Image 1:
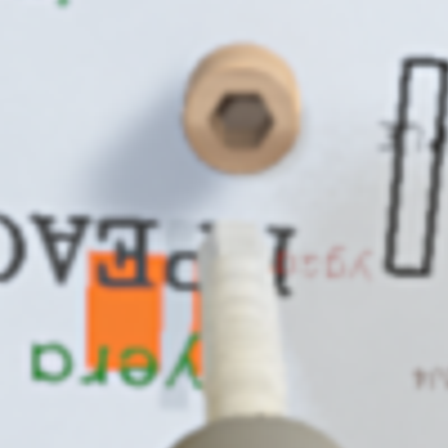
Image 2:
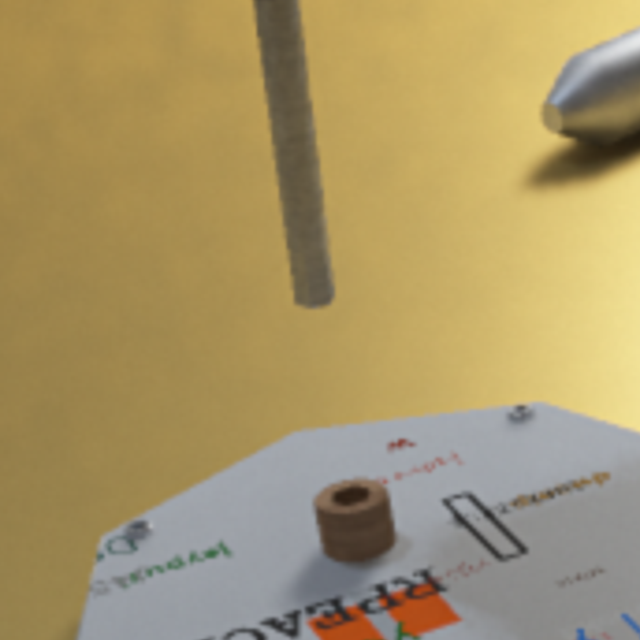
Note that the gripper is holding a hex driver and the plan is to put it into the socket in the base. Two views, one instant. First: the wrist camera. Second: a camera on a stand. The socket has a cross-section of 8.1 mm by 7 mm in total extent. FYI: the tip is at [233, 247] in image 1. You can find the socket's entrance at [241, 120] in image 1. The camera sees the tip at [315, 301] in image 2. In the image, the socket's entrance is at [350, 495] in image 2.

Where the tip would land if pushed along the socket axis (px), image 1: [236, 135]

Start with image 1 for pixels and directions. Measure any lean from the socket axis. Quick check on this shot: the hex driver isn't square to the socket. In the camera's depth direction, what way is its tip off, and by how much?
Toward the camera, 2°
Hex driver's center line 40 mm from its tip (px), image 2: [283, 59]
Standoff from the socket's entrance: 37.1 mm
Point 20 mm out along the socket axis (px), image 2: [331, 391]
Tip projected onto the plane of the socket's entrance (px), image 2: [351, 500]
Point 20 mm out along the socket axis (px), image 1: [240, 175]
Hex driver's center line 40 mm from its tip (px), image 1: [247, 431]

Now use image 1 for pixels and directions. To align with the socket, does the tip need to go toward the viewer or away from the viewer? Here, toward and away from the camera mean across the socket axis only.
Toward
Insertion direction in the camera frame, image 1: [0.02, -0.53, 0.85]

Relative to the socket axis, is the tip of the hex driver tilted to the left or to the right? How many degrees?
Left, 2 deg

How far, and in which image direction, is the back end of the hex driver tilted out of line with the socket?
2° to the right
